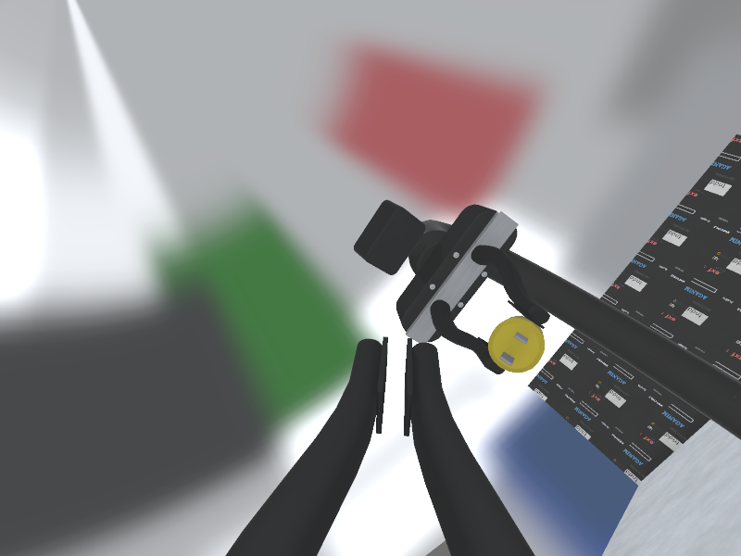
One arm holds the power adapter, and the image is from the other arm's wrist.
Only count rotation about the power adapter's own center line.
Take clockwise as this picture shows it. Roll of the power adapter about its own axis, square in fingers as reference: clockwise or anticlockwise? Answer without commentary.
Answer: Anticlockwise

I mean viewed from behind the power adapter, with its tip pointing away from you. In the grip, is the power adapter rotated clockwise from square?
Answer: Yes

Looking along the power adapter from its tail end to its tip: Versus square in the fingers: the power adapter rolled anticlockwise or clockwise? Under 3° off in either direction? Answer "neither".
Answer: Clockwise
